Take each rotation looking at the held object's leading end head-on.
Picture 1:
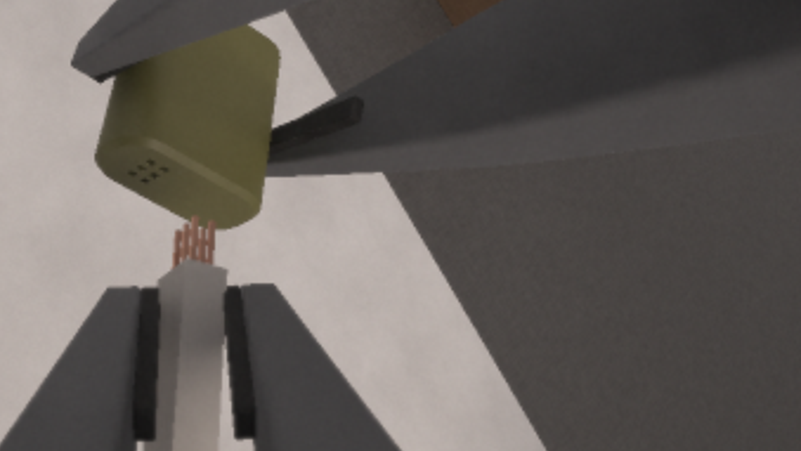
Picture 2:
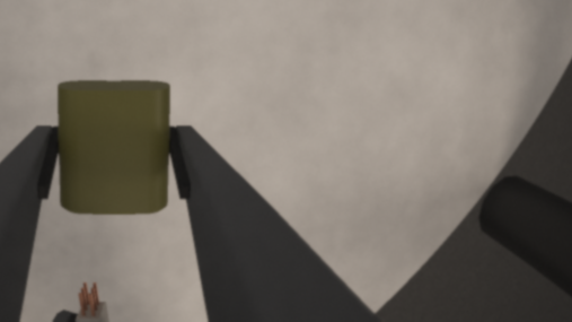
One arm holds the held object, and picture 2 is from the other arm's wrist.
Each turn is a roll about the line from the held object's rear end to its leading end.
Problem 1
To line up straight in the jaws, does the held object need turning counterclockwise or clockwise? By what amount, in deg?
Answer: clockwise, 28°
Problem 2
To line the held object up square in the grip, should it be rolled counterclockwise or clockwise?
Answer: clockwise
